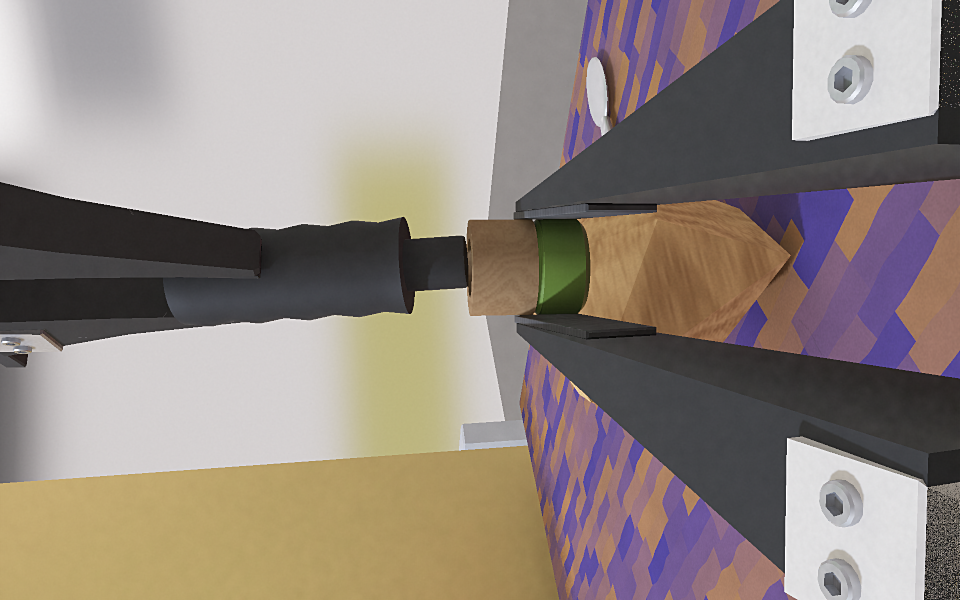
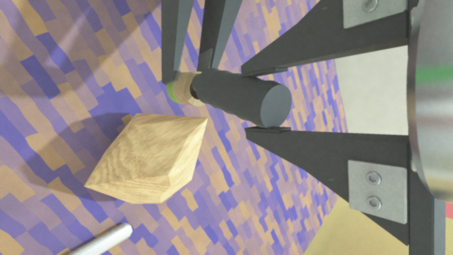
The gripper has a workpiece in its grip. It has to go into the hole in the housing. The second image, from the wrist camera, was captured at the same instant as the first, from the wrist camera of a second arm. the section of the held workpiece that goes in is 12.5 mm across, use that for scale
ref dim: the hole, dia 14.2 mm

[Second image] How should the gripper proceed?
Tilt the workpiece's back end 9 degrees toward the top of the picture, pivoting on its tip. Shift the workpiece 4.3 mm toward the bottom of the picture. Then push it straight in.
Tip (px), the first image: [466, 261]
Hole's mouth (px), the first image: [469, 268]
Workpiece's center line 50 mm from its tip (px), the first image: [259, 275]
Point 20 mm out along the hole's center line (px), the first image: [386, 269]
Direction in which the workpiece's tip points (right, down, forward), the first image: [1.00, -0.06, -0.06]
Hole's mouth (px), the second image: [198, 89]
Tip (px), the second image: [199, 82]
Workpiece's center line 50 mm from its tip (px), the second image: [249, 98]
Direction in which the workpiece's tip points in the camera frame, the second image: [-0.61, -0.30, 0.74]
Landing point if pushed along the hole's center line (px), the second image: [198, 82]
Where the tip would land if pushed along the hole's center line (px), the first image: [470, 261]
